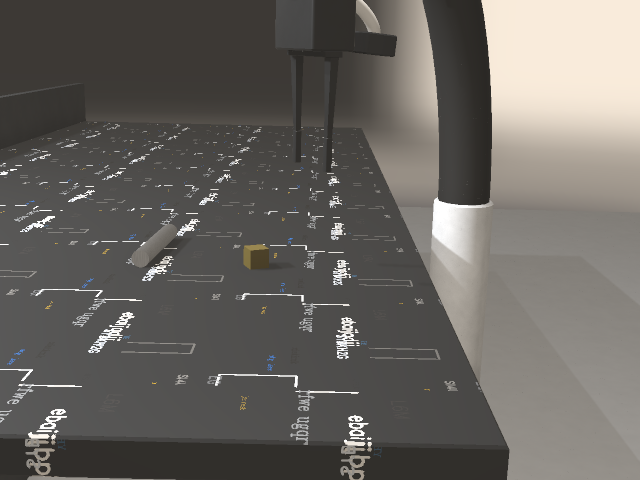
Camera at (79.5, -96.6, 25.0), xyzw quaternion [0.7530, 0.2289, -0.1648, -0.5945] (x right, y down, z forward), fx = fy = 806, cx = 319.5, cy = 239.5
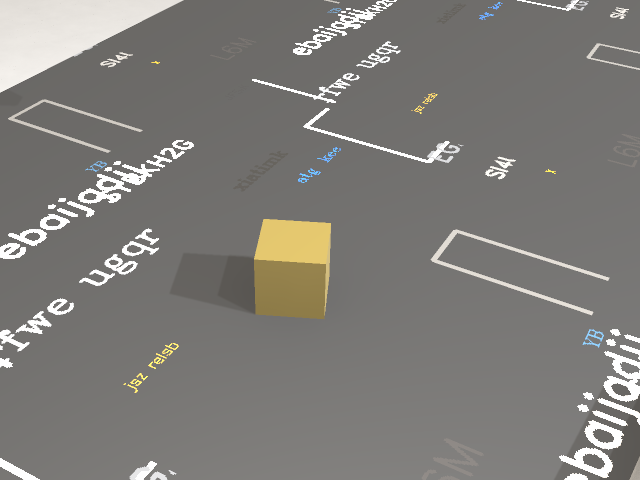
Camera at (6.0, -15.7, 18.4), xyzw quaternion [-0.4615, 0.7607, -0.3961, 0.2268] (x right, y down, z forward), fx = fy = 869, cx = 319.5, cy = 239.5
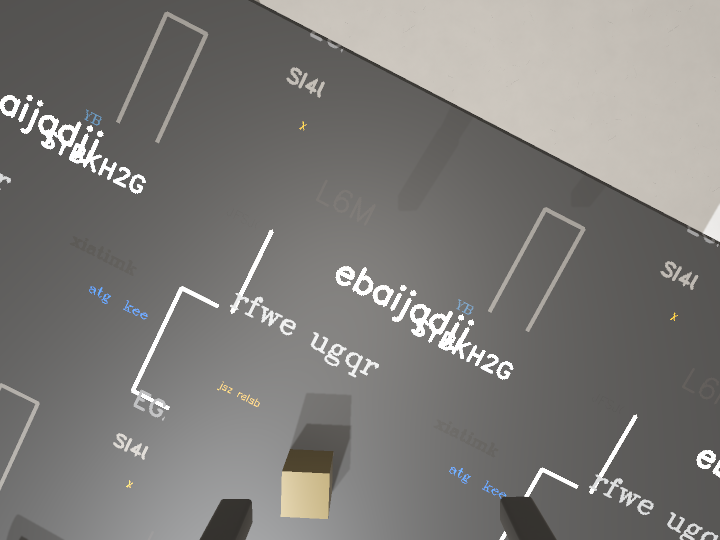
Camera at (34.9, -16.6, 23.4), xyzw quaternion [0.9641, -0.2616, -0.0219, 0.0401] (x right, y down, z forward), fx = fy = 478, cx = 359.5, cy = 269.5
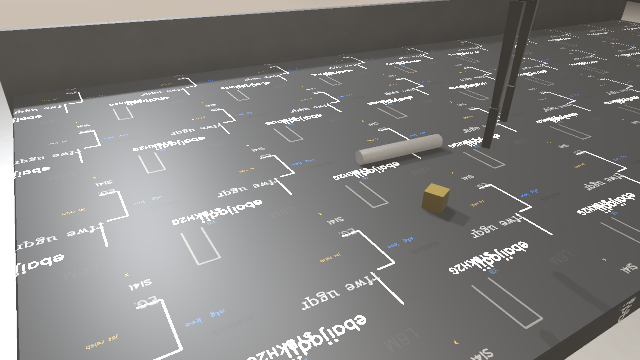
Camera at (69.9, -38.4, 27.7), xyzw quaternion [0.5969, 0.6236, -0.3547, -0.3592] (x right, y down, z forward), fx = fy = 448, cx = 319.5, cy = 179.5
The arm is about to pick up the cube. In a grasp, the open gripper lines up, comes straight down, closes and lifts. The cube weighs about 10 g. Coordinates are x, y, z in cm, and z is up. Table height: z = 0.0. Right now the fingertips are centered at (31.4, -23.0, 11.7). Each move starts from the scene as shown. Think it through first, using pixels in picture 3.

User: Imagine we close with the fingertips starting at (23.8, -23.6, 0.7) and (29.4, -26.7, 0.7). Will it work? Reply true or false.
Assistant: Open fingertips: (247, 462) and (375, 461)
Their height above the table: 0.7 cm
Way in: clear.
The fingers overlap it by 1.5 cm from their tips.
Width at the pads: 2.2 cm
Once gripped, the pads press on it head-on.
Weight: about 10 g
Center of mass: (308, 482), 1.0 cm horizontally from the middle of where it's gripped
The pads can hold that.
Answer: true

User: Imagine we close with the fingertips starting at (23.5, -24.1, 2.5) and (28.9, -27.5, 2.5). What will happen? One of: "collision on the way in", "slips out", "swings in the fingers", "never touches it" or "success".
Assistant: Open fingertips: (237, 494) and (376, 500)
Their height above the table: 2.5 cm
Way in: clear.
Between the pads: nothing. They close 0.3 cm short of it.
Answer: never touches it

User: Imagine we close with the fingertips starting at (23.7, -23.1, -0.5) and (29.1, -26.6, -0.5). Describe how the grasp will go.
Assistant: Open fingertips: (247, 444) and (369, 449)
Their height above the table: -0.5 cm
Way in: a finger hits the table at (370, 458).
Answer: A finger hits the table on the way in.

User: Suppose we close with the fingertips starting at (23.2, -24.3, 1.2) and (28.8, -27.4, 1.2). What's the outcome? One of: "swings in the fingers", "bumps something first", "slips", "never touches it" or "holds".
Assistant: Open fingertips: (243, 484) and (373, 483)
Their height above the table: 1.2 cm
Way in: clear.
The fingers overlap it by 1.1 cm from their tips.
Width at the pads: 2.2 cm
Once gripped, the pads press on it head-on.
Weight: about 10 g
Center of mass: (308, 482), 0.0 cm horizontally from the middle of where it's gripped
The pads can hold that.
Answer: holds
